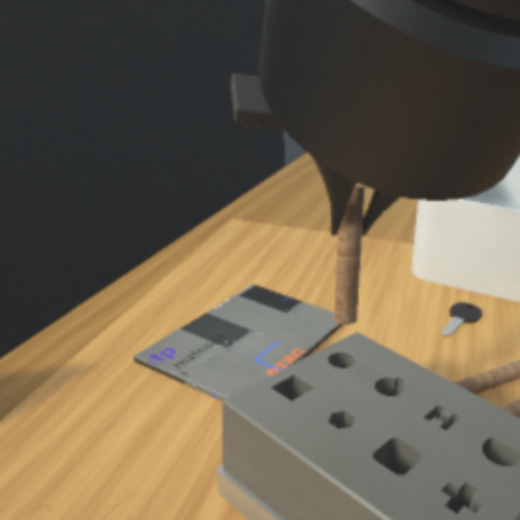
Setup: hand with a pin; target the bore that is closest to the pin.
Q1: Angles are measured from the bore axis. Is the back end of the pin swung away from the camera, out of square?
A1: Yes
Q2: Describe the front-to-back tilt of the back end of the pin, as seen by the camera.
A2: Leaning away from the camera
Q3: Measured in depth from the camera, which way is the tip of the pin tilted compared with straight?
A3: Toward the camera
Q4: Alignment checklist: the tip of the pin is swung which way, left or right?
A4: right
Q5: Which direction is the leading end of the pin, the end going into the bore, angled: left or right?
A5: right
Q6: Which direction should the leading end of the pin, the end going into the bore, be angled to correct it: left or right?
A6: left
